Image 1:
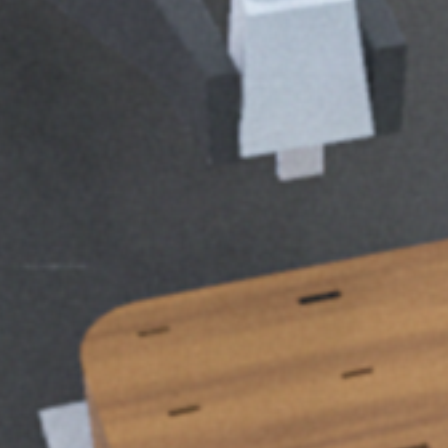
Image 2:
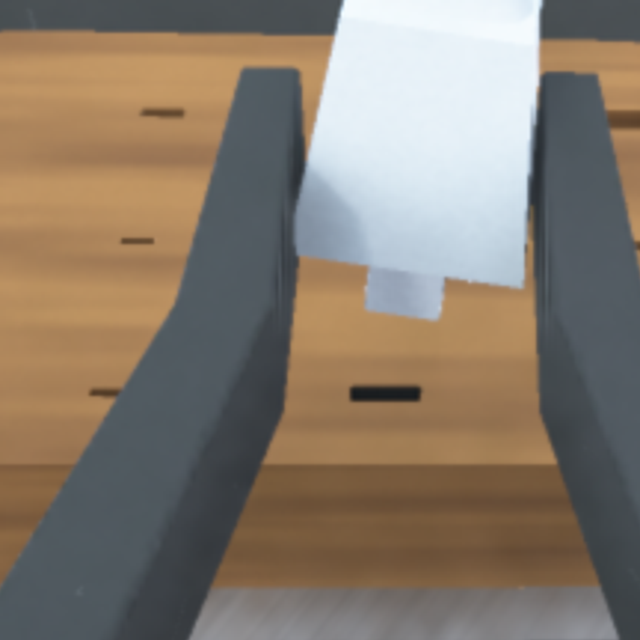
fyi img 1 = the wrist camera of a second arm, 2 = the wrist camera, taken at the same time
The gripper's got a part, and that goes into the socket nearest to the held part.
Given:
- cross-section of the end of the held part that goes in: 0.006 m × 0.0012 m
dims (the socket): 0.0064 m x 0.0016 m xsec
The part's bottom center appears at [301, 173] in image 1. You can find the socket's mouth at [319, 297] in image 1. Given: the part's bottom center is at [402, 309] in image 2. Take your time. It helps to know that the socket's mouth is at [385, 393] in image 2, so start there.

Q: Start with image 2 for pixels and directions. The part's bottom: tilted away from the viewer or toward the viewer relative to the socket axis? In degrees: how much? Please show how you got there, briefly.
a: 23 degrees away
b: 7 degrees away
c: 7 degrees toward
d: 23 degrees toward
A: Bottom at [402, 309]
30 mm back along its center line: [441, 11]
If it were straight, that would be at [403, 45]
The difference has a component of 36.9 px away from the viewer
At about 10.63 px/mm, that's 36.9 / 10.63 = 3.5 mm
Its top leans asin(3.5 / 30) = 7° that way, so its bottom points toward the viewer
Answer: c
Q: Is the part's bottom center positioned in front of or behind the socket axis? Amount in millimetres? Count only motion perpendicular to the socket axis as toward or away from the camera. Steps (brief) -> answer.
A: Image 2: bottom at [402, 309], socket at [385, 393]
Image 1: bottom at [301, 173], socket at [319, 297]
Let g be the gap along the axis, d the offset away from image 2's camera, and s the offset to the right in image 2
s ≈ 1.4 mm
In image 2 it looks 6.3 mm out along the axis: 0.52 g + 0.85 d - 0.01 s = 6.3
In image 1 it looks 16.8 mm out along the axis: 0.75 g - 0.61 d - 0.25 s = 16.8
Solving: g = 19.3 mm, d = -4.4 mm
Answer: in front, 4.4 mm
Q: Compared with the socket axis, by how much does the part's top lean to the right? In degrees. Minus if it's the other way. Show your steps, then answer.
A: Bottom at [402, 309]
30 mm back along its center line: [441, 11]
If it were straight, that would be at [403, 45]
The difference has a component of 39.2 px to the right
At about 14.81 px/mm, that's 39.2 / 14.81 = 2.6 mm
Its top leans asin(2.6 / 30) = 5° that way, so its bottom points to the left
Answer: 5
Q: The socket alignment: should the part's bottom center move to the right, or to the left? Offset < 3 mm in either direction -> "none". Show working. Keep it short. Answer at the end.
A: Bottom at [402, 309], socket at [385, 393]
Gap along the axis ≈ 19.2 mm
Pushed straight in, it lands at [402, 438]
Its miss has a component of 16.3 px to the right
Scale that way ≈ 11.34 px/mm
Offset = 16.3 / 11.34 = 1.4 mm
Answer: none
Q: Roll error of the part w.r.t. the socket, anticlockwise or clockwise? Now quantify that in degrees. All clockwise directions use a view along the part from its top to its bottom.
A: clockwise, 6 degrees
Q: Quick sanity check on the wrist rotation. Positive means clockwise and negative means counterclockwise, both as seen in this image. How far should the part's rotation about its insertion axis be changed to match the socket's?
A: -6°
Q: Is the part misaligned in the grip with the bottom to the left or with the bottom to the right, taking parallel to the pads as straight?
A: left
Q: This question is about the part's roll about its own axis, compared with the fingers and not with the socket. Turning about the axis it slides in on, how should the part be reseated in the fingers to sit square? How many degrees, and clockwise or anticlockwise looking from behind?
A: 6 degrees anticlockwise
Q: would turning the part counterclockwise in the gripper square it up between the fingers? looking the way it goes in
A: yes
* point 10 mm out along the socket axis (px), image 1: [321, 243]
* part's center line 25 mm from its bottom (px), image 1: [295, 28]
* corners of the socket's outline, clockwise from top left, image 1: [296, 298], [338, 289], [342, 296], [300, 305]
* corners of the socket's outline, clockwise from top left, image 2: [350, 385], [421, 386], [421, 401], [349, 401]
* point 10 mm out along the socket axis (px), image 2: [385, 329]
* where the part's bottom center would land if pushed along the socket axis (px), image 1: [299, 280]
